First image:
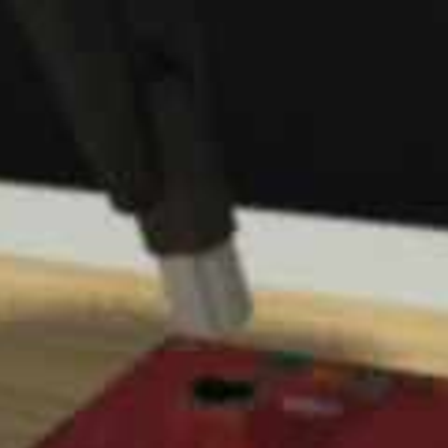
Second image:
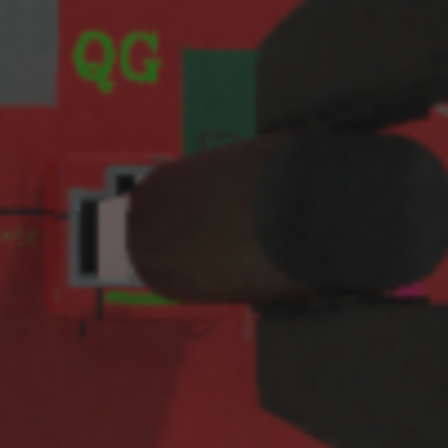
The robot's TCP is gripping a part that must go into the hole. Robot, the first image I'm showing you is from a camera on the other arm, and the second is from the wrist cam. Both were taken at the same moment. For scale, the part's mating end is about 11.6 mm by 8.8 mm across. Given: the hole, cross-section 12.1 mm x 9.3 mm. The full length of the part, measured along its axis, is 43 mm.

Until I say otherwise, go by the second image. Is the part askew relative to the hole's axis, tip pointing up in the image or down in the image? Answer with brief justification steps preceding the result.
Tip at (163, 241)
30 mm back along its center line: (287, 221)
If it were straight, that would be at (217, 254)
The difference has a component of 32.4 px up in the image
At about 13.73 px/mm, that's 32.4 / 13.73 = 2.4 mm
Its tail end leans asin(2.4 / 30) = 5° that way, so its tip points down in the image
So: down
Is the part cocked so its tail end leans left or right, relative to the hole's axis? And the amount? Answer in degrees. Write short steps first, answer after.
Tip at (163, 241)
30 mm back along its center line: (287, 221)
If it were straight, that would be at (217, 254)
The difference has a component of 70.7 px right
At about 13.51 px/mm, that's 70.7 / 13.51 = 5.2 mm
Its tail end leans asin(5.2 / 30) = 10° that way, so its tip points left
So: 10° right
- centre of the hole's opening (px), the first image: (223, 389)
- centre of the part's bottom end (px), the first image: (217, 322)
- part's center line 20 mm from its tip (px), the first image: (184, 214)
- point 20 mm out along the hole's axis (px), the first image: (214, 282)
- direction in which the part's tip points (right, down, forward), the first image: [0.28, 0.86, 0.43]
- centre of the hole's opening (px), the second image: (144, 238)
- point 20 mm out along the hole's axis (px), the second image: (174, 245)
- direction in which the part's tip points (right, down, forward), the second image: [-0.32, 0.00, 0.95]
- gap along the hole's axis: 12.7 mm
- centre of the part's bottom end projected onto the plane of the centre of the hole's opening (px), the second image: (145, 237)
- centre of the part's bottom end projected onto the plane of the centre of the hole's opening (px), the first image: (222, 389)
